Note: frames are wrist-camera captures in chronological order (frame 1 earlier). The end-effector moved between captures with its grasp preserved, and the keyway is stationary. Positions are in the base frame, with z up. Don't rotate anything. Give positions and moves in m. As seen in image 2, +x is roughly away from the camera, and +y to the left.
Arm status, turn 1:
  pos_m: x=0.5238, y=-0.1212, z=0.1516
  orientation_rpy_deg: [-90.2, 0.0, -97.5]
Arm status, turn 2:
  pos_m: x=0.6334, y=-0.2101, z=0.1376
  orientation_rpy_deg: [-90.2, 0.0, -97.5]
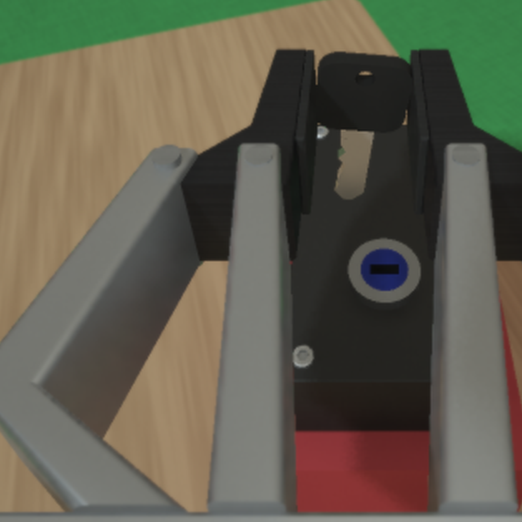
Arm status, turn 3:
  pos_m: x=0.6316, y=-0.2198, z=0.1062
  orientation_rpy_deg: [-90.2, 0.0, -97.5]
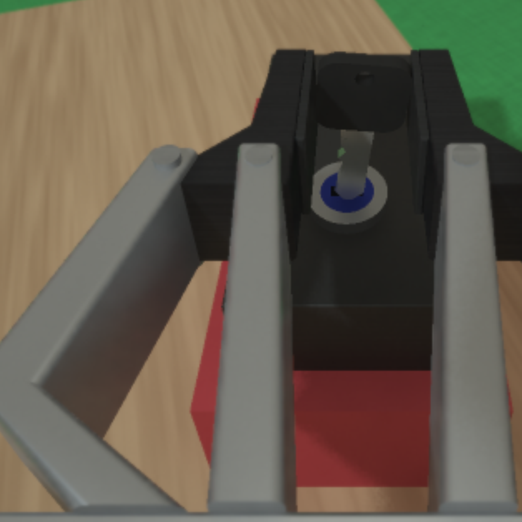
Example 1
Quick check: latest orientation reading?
[-90.2, 0.0, -97.5]
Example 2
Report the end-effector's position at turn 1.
x=0.5238, y=-0.1212, z=0.1516
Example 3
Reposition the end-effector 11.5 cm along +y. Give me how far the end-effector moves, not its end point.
x=0.0000, y=0.1150, z=0.0000
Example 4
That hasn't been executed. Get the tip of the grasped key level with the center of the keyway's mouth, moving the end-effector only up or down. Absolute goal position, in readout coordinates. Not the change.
x=0.6316, y=-0.2198, z=0.1058
